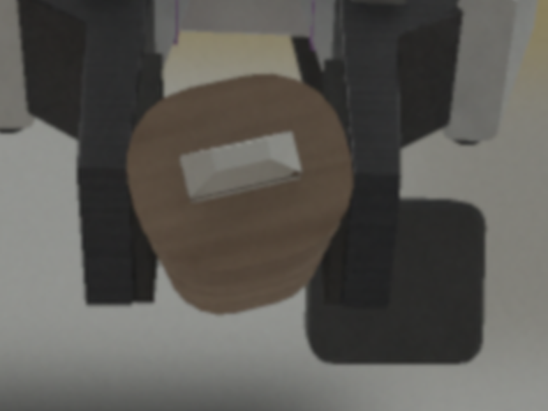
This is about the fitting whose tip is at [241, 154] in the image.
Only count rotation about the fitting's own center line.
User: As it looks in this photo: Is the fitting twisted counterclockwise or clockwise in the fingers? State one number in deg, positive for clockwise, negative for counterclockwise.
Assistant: -14
